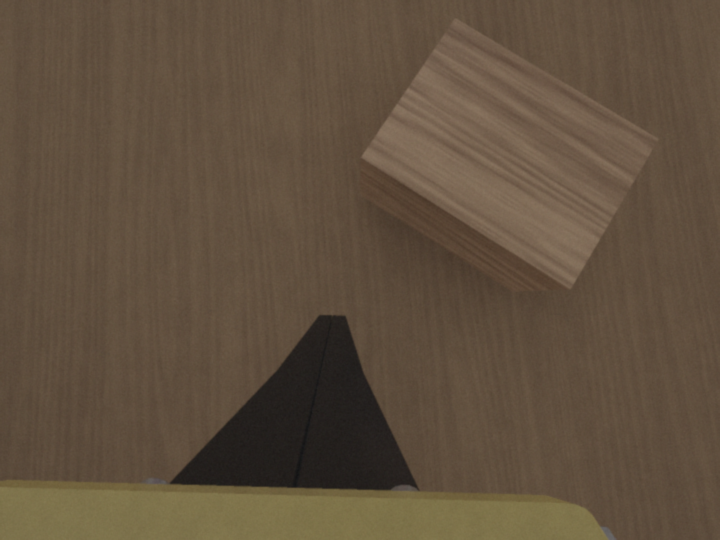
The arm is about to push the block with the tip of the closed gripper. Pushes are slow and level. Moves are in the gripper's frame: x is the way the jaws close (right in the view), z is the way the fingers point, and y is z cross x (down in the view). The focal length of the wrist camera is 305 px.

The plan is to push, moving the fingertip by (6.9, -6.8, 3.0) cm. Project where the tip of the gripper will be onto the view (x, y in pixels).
(504, 156)

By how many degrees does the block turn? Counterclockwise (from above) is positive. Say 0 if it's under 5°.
0
